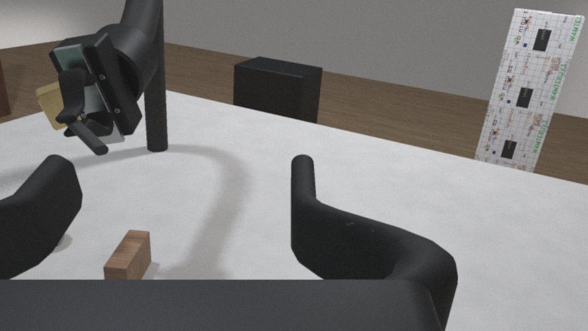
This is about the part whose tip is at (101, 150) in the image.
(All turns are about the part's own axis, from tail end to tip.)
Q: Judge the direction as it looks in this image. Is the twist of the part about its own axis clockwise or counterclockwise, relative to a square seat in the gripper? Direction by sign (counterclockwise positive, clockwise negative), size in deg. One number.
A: -17.9
